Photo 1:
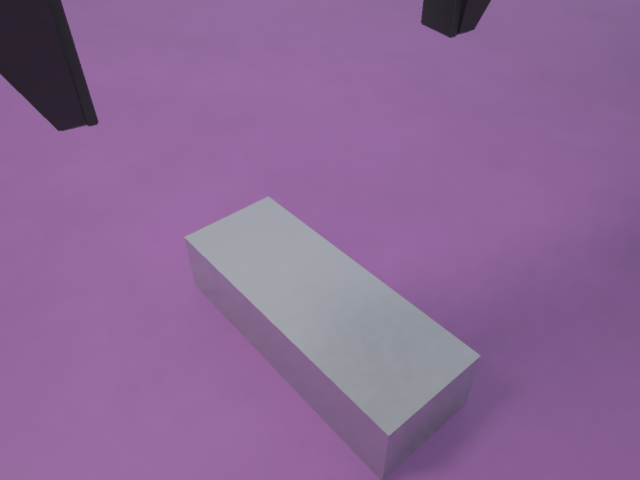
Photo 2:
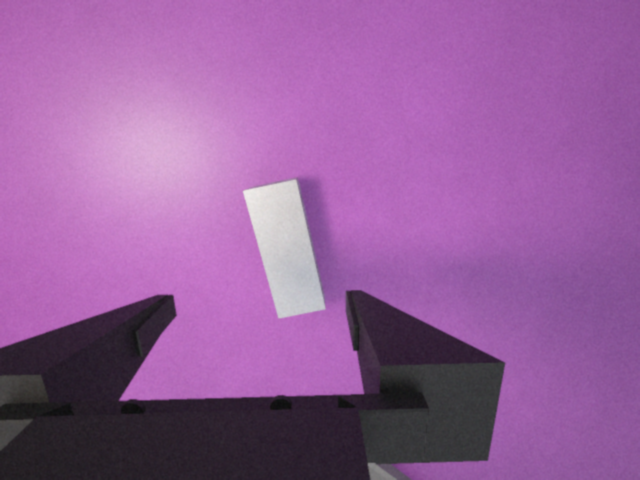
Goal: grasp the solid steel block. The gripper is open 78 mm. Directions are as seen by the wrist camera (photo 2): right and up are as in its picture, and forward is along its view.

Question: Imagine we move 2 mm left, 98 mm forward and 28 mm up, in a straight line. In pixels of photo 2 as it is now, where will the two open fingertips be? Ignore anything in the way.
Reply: (232, 241) and (332, 239)

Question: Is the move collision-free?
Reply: No

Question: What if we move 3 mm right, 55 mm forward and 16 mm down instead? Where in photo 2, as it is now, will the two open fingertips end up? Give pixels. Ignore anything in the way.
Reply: (220, 311) and (342, 308)

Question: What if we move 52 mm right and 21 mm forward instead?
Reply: (293, 296) and (440, 293)

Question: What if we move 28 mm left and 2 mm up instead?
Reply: (113, 300) and (284, 296)

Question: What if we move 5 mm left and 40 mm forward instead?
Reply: (199, 290) and (332, 287)

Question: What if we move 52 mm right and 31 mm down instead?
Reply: (289, 373) and (458, 368)

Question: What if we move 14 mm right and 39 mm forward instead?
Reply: (230, 290) and (363, 287)

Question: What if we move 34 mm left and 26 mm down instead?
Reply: (101, 362) and (272, 358)

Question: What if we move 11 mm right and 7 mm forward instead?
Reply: (204, 301) and (365, 297)
